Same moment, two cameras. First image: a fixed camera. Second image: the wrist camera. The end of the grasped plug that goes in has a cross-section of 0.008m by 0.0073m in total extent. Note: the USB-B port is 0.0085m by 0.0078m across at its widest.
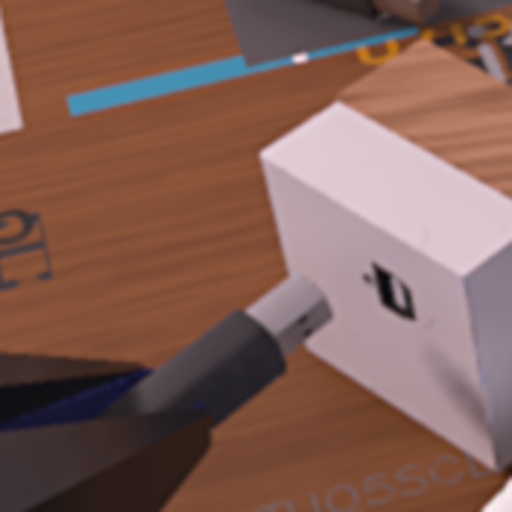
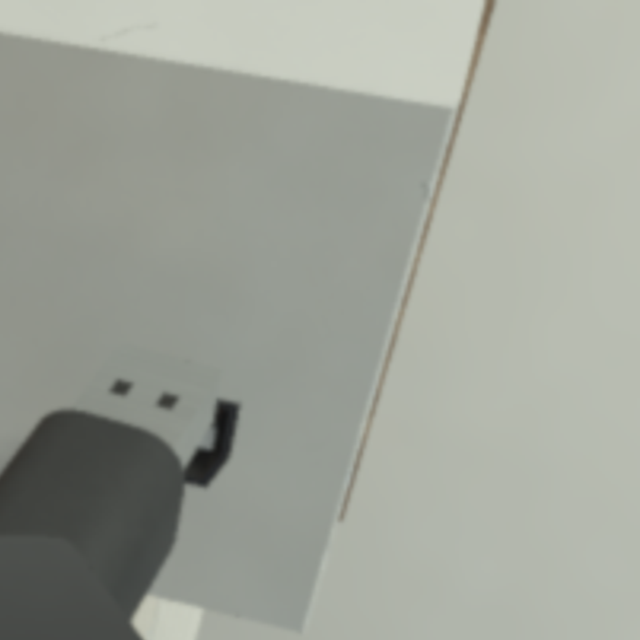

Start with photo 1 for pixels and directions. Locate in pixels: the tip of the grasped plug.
(317, 296)
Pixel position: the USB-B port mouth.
(394, 294)
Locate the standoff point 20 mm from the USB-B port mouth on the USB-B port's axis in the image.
(305, 360)
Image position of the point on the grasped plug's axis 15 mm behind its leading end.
(248, 350)
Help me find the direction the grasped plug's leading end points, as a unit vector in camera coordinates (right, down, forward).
[0.67, -0.59, 0.45]
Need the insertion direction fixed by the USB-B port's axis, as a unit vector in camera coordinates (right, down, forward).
[0.64, -0.54, 0.55]
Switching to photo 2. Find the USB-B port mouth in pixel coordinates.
(174, 436)
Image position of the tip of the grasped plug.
(164, 397)
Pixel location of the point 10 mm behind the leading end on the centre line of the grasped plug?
(117, 470)
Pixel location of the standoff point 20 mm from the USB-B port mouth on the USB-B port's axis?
(112, 593)
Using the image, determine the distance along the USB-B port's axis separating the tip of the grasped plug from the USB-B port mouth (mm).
8.5
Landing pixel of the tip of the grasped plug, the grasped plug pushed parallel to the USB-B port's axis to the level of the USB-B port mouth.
(190, 334)
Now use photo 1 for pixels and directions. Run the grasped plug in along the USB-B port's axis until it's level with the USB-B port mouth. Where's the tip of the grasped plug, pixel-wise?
(354, 269)
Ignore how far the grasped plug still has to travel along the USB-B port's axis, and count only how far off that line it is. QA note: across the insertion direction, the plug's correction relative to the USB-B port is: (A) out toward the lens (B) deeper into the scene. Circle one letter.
A
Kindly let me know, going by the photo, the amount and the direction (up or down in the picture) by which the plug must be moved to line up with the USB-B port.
Down, 7.3 mm
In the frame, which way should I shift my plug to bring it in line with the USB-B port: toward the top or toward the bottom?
bottom
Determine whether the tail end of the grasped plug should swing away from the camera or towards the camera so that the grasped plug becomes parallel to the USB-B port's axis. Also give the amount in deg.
6° towards
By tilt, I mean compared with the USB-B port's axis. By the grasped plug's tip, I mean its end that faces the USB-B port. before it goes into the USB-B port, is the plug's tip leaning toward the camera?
yes
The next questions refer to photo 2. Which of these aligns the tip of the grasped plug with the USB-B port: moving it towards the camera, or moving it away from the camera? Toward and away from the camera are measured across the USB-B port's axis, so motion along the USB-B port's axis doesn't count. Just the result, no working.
Away
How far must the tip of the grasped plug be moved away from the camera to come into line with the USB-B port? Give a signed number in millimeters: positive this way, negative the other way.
9.8
